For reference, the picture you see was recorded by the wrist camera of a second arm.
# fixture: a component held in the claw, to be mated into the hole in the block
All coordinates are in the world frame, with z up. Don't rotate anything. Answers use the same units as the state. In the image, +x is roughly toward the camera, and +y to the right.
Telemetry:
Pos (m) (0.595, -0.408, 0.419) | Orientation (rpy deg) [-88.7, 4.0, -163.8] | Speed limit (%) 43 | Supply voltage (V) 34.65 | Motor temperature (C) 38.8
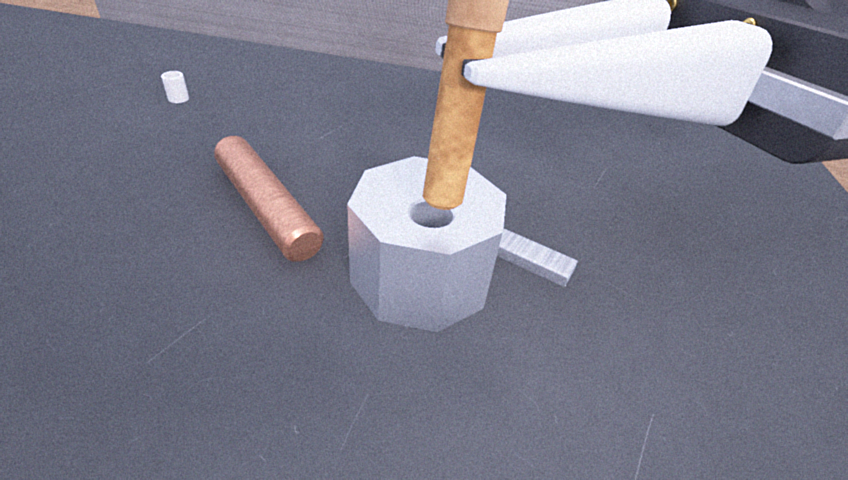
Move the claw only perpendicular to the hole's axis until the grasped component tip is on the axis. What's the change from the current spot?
(-0.010, -0.002, 0.000)
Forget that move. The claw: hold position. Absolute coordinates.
(0.595, -0.408, 0.419)
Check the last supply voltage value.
34.65 V
